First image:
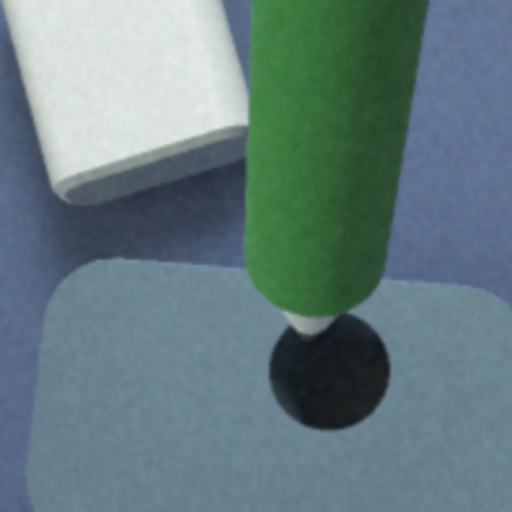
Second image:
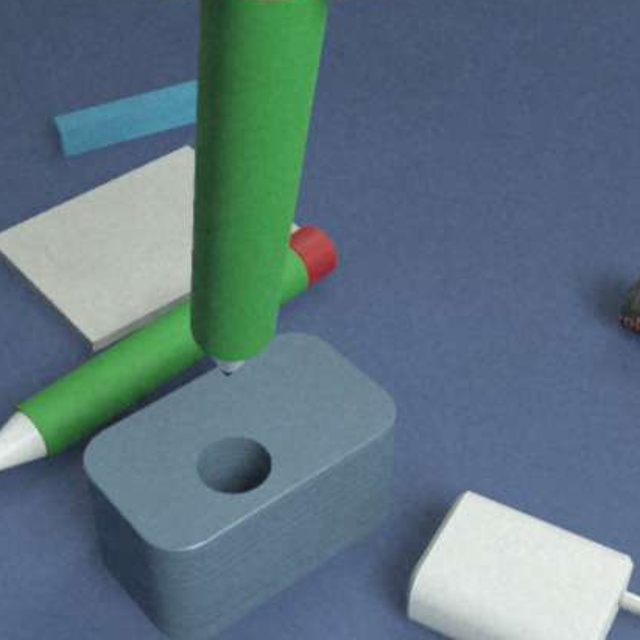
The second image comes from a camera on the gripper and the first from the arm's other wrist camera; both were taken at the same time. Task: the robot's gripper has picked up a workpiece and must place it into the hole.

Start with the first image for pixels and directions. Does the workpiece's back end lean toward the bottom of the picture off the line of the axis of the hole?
no
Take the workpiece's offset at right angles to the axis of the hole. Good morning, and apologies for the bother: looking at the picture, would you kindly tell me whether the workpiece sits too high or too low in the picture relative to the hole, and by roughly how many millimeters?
Too high, by 0.9 mm
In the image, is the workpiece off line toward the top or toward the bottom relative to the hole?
Toward the top
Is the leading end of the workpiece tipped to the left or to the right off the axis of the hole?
left
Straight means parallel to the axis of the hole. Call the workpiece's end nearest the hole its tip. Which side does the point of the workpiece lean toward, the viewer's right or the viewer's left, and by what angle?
The viewer's left, 9°
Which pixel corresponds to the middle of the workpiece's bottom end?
[307, 334]
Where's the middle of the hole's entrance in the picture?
[329, 370]
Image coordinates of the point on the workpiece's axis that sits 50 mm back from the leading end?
[325, 145]
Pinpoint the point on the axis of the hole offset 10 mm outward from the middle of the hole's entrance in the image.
[321, 362]
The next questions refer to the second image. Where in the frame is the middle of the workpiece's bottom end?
[227, 372]
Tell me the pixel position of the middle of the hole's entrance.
[234, 464]
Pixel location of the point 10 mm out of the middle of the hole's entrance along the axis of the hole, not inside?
[232, 437]
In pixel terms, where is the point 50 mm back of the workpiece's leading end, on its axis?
[238, 257]
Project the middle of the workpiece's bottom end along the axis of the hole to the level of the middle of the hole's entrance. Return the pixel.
[234, 468]
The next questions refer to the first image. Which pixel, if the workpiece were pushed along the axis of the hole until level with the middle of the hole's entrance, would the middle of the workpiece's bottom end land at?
[334, 364]
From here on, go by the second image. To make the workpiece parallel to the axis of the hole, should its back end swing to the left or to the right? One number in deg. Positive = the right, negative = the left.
-4
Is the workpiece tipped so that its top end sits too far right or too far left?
right
